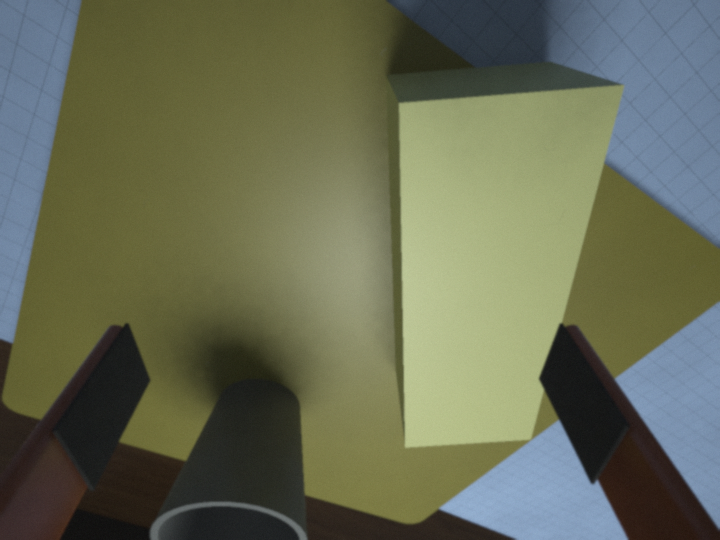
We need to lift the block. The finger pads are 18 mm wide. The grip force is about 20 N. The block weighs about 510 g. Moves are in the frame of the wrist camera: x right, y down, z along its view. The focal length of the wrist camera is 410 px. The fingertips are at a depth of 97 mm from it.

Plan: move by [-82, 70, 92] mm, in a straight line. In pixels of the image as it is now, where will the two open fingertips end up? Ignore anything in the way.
[70, 464] and [281, 462]

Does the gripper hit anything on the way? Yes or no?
No

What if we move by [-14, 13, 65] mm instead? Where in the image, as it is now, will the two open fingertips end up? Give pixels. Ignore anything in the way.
[194, 352] and [437, 351]

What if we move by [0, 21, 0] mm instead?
[141, 442] and [548, 438]

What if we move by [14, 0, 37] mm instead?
[246, 328] and [540, 328]

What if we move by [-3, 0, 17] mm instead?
[162, 340] and [508, 339]
